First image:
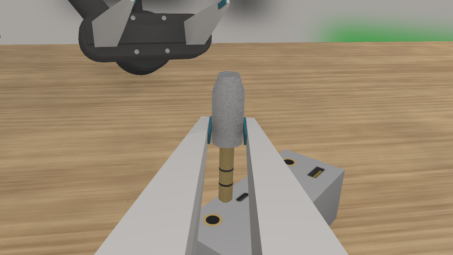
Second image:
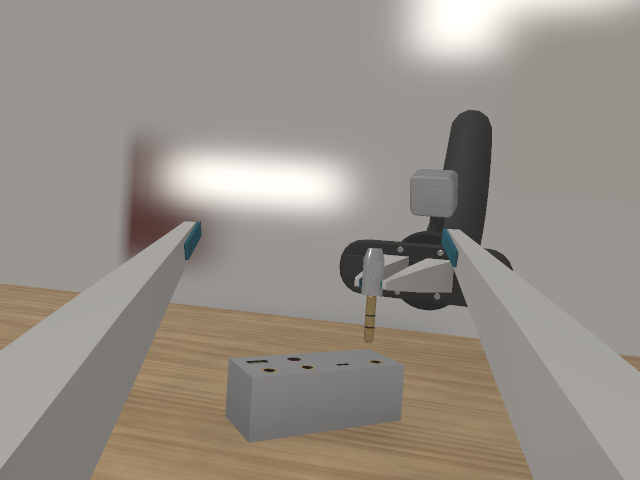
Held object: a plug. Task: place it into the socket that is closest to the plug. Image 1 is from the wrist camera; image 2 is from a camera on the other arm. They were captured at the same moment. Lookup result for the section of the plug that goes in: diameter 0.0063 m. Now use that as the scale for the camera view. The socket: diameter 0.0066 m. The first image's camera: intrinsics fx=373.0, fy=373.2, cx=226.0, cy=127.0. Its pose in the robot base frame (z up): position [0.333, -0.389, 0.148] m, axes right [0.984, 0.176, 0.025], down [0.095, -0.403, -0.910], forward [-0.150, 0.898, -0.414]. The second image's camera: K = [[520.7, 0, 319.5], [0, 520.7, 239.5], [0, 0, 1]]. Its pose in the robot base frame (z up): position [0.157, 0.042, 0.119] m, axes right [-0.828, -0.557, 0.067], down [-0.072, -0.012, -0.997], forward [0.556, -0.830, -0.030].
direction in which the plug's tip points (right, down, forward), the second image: [-0.07, 1.00, 0.03]
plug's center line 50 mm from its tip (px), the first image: (228, 96)
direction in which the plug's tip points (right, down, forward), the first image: [-0.03, 0.91, 0.41]
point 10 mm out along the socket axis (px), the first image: (212, 202)
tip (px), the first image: (225, 199)
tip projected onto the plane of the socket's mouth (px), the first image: (224, 220)
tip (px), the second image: (368, 341)

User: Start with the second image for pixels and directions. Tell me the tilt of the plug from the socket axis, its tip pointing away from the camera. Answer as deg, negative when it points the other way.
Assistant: 0

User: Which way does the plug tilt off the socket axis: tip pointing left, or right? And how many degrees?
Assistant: 0°
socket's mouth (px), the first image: (212, 219)
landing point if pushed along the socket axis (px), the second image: (367, 360)

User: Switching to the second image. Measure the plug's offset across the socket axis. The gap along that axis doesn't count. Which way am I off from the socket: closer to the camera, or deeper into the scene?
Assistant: Deeper into the scene.

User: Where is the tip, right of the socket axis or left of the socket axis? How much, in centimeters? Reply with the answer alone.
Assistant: left, 0.54 cm
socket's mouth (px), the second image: (375, 361)
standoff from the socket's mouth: 1.19 cm
